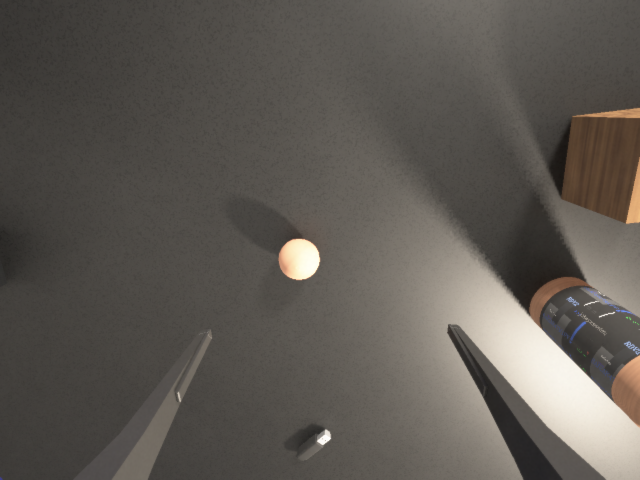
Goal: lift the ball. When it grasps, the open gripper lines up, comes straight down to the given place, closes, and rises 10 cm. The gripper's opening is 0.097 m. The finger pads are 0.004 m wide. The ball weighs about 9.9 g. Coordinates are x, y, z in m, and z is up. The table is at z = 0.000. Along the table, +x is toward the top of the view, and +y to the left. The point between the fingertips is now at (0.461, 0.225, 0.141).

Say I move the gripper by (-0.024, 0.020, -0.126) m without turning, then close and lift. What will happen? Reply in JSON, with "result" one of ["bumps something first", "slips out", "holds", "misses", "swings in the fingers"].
{"result": "holds"}

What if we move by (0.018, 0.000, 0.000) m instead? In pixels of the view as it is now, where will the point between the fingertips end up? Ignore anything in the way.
(329, 291)

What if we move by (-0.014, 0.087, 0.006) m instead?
(117, 366)

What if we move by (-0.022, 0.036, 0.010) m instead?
(240, 389)

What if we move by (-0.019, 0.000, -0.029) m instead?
(327, 328)

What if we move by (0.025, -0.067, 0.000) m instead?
(503, 277)

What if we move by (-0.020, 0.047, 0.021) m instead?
(205, 407)

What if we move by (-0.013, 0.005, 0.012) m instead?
(316, 376)
